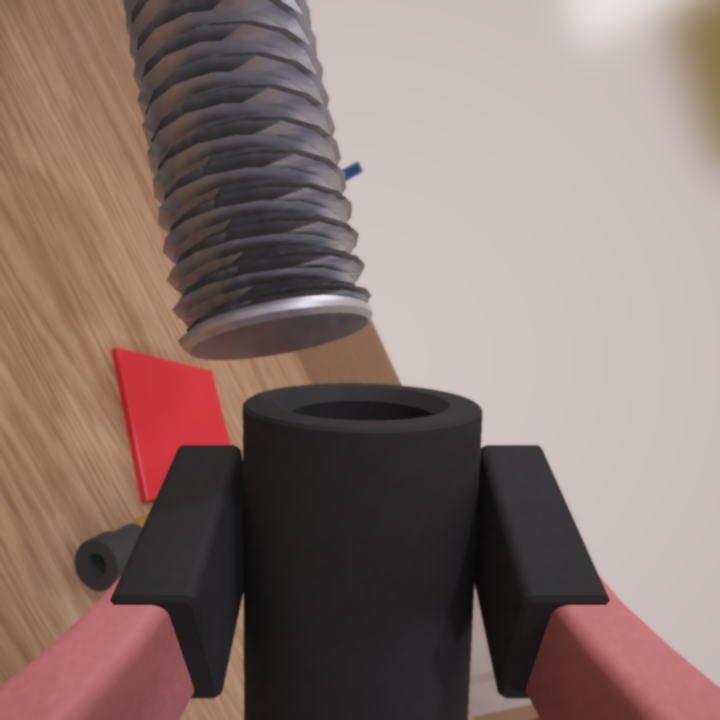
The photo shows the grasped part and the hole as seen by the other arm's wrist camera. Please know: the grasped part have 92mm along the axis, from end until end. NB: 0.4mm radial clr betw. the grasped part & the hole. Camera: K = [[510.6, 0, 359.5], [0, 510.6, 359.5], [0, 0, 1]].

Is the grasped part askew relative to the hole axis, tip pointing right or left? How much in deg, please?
Right, 12°
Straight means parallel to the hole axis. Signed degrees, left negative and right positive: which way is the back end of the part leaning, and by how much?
-12°
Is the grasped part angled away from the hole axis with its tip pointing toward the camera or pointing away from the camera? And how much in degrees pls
Toward, 14°
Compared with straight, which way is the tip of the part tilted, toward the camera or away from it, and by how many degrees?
Toward the camera, 14°
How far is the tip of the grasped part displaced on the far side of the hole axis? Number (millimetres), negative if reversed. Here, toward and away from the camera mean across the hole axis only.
-19.1
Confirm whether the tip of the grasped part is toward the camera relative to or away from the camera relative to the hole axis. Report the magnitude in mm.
Toward, 19.1 mm
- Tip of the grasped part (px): (282, 339)
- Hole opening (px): (362, 400)
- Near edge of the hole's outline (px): (367, 416)
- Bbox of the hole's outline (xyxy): [289, 388, 435, 416]
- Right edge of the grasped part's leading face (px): (368, 322)
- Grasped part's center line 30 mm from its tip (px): (230, 73)
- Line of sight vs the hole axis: 79°
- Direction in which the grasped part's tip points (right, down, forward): [0.21, 0.97, -0.12]
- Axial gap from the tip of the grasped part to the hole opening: 9.9 mm
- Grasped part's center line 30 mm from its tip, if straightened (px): (283, 25)
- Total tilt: 19°
